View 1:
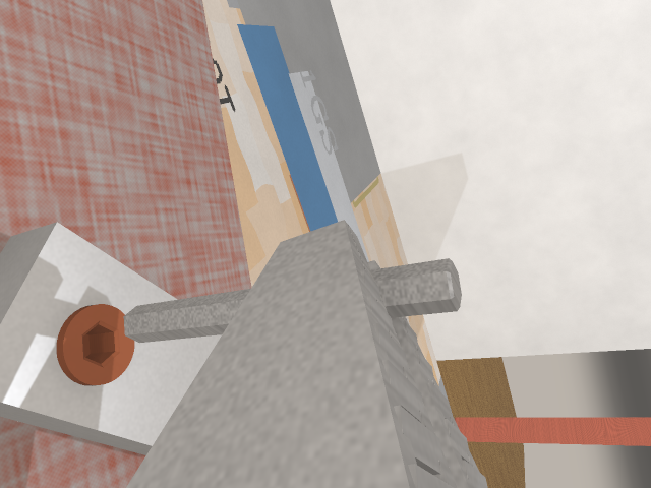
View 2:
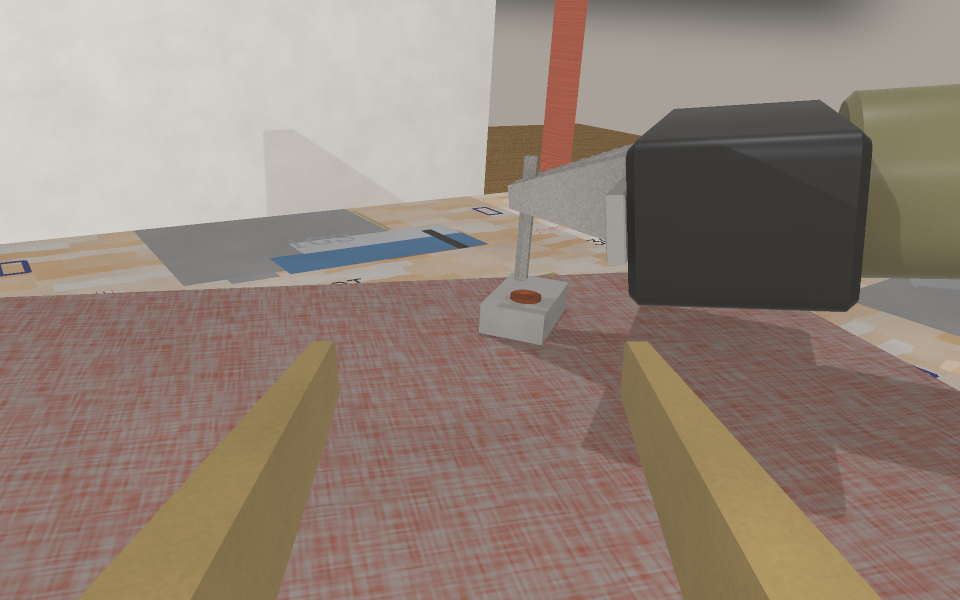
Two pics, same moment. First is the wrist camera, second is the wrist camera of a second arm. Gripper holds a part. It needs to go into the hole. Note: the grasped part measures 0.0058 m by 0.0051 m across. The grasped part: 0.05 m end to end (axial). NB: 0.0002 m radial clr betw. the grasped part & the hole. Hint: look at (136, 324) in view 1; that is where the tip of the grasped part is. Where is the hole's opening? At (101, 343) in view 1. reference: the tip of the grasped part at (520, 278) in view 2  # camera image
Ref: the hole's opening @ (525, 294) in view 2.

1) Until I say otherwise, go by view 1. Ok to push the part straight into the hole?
Not yet. Shift the part 2.4 mm down in the image and 1.4 mm towards the camera. Then guide it straight in.
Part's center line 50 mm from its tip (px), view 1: (453, 284)
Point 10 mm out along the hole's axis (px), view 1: (145, 339)
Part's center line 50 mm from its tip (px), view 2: (531, 156)
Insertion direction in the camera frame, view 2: [-0.06, 0.93, 0.36]
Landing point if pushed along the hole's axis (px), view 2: (519, 293)
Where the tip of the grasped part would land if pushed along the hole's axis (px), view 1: (108, 328)
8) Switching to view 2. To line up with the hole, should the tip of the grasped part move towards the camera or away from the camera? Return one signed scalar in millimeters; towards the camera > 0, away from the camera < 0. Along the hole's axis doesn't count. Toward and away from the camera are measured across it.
+0.8
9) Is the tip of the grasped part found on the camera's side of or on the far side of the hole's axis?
Far side
